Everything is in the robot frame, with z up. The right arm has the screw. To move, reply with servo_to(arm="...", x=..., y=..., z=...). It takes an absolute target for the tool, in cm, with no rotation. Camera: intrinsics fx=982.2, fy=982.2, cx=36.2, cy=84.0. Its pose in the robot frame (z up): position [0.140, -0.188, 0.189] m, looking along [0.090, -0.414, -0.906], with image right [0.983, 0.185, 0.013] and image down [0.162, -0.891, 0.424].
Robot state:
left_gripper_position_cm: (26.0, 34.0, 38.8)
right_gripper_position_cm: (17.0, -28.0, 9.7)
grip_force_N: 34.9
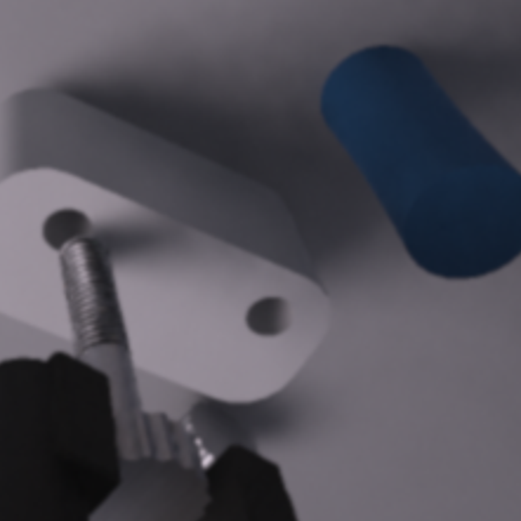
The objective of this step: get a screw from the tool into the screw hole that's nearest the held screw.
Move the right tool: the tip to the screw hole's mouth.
servo_to(arm="right", x=16.7, y=-27.7, z=9.5)

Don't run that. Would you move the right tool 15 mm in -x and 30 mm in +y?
servo_to(arm="right", x=15.5, y=-25.0, z=9.7)
